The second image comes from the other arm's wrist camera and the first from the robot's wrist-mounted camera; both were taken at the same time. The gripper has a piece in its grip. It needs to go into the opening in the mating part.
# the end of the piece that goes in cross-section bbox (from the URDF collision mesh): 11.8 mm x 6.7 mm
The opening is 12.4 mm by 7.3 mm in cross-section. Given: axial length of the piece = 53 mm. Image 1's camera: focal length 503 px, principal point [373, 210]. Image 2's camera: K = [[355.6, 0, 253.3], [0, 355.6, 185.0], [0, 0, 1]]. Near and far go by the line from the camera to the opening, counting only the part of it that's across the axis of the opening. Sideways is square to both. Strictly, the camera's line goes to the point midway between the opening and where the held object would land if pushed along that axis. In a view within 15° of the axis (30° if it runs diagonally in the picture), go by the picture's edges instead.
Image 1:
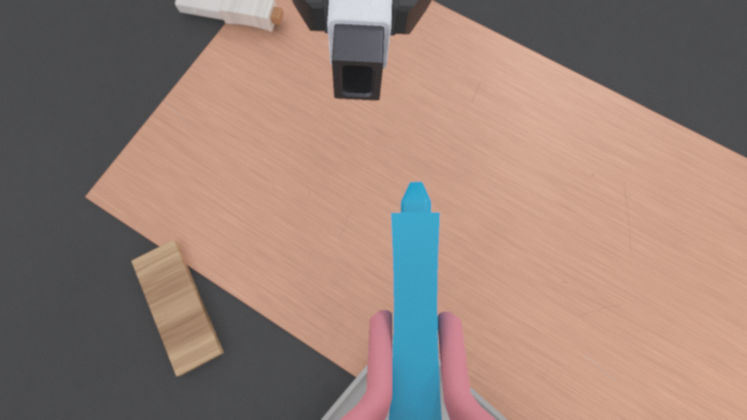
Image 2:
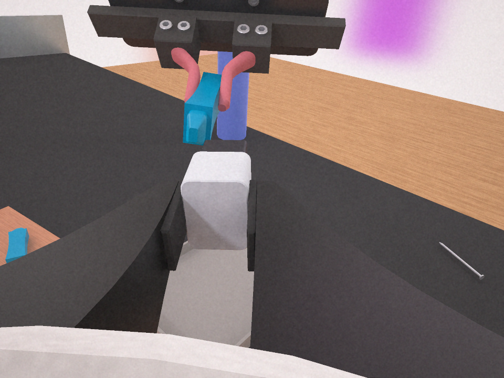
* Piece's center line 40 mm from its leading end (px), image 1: [416, 368]
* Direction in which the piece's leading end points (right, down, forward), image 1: [0.03, -0.95, 0.31]
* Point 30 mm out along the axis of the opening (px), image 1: [351, 199]
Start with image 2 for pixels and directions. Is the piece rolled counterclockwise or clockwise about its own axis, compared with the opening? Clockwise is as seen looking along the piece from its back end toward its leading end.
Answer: Counterclockwise
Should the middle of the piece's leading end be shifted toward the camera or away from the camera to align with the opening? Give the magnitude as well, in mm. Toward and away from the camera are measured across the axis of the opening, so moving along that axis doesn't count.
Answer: Toward, 6.7 mm
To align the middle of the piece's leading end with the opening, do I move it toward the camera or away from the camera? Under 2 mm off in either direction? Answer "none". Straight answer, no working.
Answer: Toward
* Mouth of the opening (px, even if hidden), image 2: [227, 166]
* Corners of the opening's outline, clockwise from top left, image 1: [341, 66], [373, 67], [371, 96], [342, 94]
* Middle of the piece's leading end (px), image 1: [416, 185]
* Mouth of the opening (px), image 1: [357, 81]
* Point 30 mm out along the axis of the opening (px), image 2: [235, 126]
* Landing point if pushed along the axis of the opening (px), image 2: [176, 171]
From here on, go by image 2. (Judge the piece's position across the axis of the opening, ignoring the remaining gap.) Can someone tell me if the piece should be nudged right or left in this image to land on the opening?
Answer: It should be nudged right.
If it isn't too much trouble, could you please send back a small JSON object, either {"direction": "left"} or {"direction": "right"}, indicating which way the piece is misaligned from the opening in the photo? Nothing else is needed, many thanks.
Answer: {"direction": "left"}
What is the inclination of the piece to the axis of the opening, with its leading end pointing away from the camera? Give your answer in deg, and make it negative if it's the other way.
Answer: 0
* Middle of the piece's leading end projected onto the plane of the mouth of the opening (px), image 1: [417, 88]
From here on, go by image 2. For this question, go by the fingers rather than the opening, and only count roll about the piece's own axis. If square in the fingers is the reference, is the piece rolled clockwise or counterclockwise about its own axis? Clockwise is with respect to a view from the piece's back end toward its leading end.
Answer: Counterclockwise
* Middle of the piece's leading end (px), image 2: [193, 135]
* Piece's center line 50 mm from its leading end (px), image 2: [212, 91]
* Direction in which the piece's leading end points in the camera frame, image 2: [-0.03, 0.53, -0.85]
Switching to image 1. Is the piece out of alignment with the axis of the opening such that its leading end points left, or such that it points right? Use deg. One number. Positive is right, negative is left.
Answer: 0
